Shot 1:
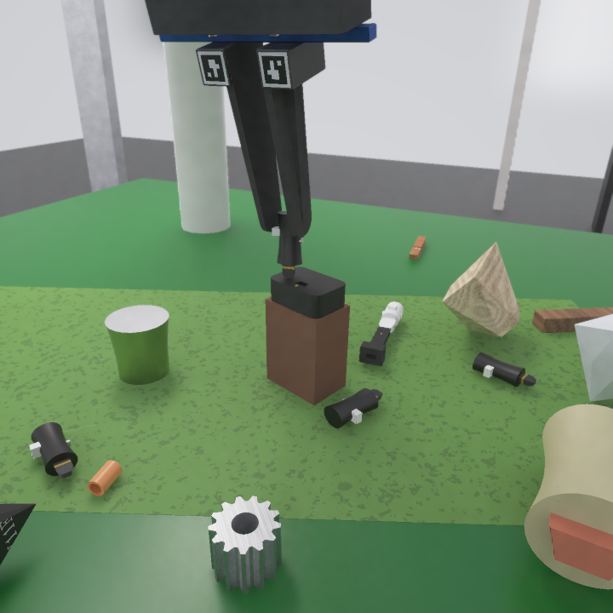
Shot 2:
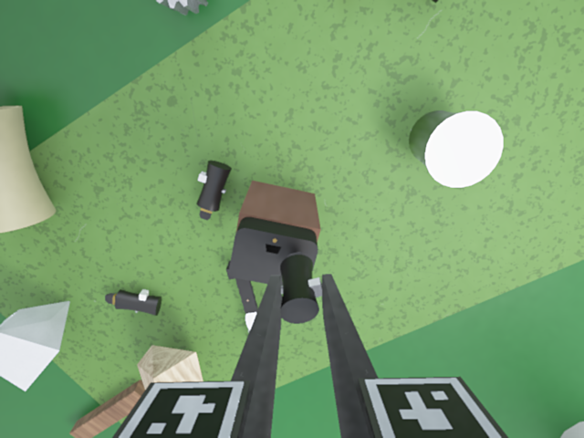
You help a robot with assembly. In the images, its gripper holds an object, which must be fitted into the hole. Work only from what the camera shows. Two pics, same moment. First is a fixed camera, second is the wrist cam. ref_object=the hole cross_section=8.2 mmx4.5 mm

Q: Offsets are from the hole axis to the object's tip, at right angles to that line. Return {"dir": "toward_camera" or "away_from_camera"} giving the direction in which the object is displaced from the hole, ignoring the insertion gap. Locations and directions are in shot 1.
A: {"dir": "away_from_camera"}
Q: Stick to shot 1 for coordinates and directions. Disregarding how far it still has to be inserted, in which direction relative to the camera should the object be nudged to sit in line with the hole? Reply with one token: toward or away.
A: toward
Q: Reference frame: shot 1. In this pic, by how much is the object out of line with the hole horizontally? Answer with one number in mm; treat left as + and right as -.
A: +8 mm
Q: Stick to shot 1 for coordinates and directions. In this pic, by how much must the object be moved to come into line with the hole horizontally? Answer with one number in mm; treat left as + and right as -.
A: -8 mm
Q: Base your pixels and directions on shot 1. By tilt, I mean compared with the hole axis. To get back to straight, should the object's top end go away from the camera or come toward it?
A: Toward
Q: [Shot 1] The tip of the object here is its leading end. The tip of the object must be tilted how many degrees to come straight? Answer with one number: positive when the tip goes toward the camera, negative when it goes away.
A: -5°
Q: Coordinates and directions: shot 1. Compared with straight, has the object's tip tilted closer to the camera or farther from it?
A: Closer to the camera.
